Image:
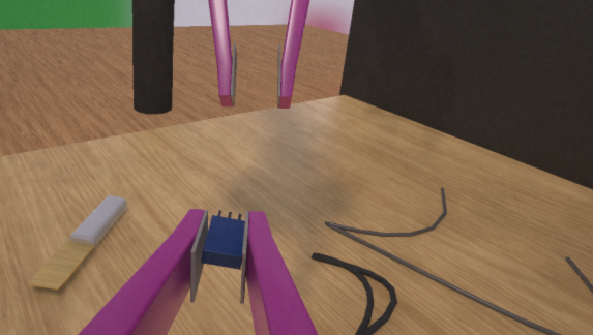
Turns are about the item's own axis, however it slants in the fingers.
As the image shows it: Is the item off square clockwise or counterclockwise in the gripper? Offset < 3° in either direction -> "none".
Clockwise
